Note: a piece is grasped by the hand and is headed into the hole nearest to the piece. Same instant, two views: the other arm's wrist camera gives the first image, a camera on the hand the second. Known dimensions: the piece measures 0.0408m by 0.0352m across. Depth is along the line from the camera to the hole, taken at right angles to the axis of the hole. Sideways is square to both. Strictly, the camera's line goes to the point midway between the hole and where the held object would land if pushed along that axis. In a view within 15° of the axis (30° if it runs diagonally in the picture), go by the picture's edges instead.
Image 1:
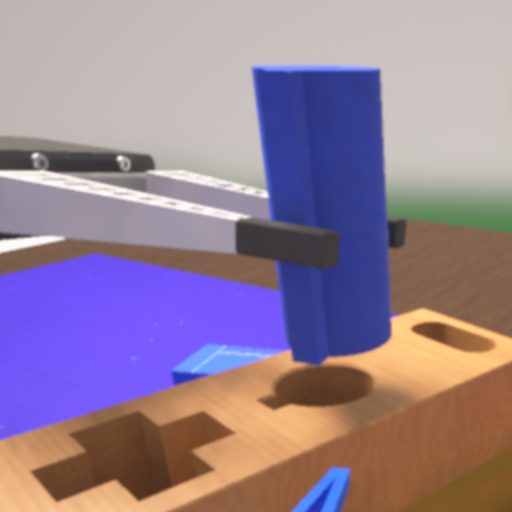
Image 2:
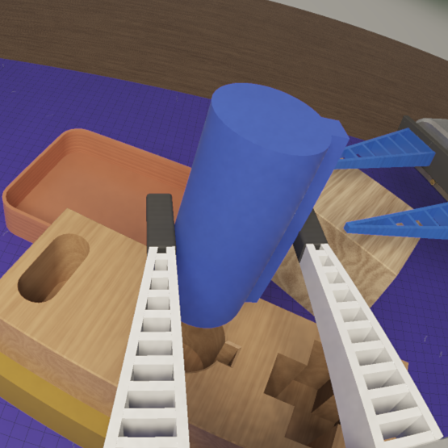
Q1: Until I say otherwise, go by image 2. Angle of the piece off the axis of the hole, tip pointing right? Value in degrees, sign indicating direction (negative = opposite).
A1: -2
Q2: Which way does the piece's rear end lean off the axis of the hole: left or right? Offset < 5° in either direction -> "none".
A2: none
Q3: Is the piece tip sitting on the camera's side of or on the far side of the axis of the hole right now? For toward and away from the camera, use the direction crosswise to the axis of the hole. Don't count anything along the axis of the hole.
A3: far side
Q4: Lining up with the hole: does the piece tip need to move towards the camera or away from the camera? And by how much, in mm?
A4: 8.8 mm towards
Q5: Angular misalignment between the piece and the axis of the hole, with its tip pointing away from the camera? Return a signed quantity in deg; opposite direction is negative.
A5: -1
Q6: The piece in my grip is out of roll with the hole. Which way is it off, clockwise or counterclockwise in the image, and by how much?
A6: Counterclockwise, by 27°.
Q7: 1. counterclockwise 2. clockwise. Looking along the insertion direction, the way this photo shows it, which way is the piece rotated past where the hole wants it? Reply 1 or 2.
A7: 1
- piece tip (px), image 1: [339, 335]
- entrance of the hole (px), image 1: [325, 383]
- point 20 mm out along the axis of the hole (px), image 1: [320, 330]
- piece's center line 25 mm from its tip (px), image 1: [333, 263]
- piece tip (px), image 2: [200, 289]
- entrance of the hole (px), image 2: [185, 332]
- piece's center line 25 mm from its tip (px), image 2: [218, 249]
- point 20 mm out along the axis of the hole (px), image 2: [195, 307]
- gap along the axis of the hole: 20.3 mm
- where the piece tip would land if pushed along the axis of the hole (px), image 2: [189, 316]
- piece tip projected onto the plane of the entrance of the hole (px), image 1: [343, 389]
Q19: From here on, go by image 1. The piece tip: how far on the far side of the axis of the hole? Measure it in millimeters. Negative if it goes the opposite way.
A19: -6.3
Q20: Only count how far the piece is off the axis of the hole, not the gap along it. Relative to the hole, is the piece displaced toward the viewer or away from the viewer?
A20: Toward the viewer
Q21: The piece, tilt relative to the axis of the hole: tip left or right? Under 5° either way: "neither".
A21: neither
